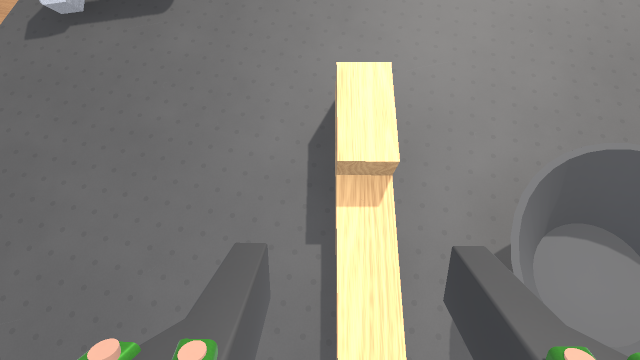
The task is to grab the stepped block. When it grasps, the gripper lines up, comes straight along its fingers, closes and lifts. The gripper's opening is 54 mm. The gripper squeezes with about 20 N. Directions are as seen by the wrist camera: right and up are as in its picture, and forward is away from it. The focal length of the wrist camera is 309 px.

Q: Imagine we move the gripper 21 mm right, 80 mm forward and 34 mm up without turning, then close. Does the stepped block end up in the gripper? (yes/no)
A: yes
